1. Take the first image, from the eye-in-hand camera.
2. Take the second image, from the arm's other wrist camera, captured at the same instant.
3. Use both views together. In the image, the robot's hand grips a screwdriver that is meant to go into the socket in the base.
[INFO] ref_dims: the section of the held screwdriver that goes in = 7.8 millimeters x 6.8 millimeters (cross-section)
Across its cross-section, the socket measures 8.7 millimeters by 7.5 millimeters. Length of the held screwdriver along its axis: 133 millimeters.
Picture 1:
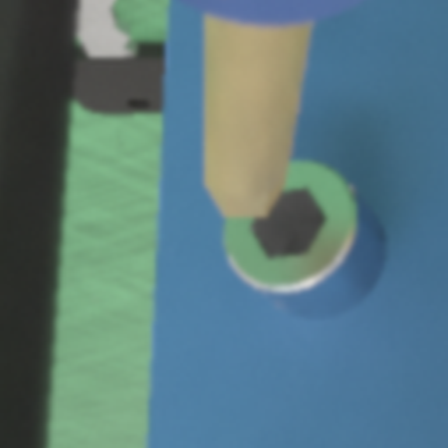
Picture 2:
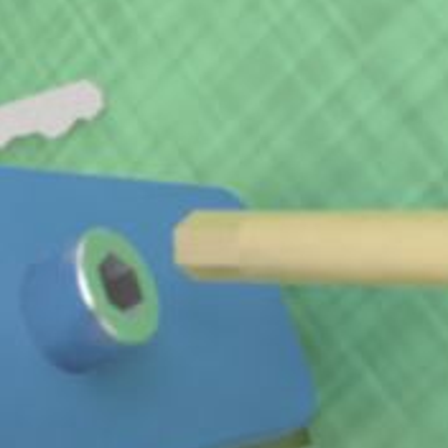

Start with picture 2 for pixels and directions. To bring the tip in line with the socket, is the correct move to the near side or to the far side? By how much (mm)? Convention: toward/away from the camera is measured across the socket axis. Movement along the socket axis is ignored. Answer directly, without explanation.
Far side, 0.1 mm

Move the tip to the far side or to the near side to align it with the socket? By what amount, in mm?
Far side, 0.1 mm

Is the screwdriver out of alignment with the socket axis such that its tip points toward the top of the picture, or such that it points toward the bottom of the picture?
Up

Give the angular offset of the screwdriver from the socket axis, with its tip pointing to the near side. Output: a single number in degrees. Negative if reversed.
-14

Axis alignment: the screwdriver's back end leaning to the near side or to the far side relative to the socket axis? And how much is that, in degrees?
Near side, 14°
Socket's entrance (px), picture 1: (288, 223)
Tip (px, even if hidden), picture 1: (245, 185)
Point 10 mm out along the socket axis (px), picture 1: (251, 188)
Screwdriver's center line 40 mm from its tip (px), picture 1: (255, 50)
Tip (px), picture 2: (191, 245)
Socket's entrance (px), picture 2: (121, 284)
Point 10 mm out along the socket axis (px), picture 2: (183, 251)
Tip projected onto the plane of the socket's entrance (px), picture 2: (119, 283)
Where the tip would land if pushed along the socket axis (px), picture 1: (286, 224)

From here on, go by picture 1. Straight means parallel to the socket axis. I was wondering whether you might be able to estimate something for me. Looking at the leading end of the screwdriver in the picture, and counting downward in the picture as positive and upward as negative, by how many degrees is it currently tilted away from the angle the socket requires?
-8°

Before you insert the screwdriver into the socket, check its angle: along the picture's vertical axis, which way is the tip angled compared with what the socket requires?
Up
